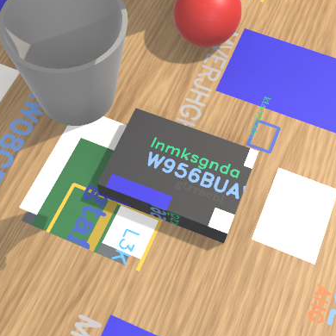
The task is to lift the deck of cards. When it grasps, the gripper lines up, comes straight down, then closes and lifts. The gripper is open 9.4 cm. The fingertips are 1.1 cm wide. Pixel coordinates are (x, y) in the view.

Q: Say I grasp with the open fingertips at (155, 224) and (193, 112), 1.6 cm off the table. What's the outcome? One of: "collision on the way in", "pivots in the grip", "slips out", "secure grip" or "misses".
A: secure grip
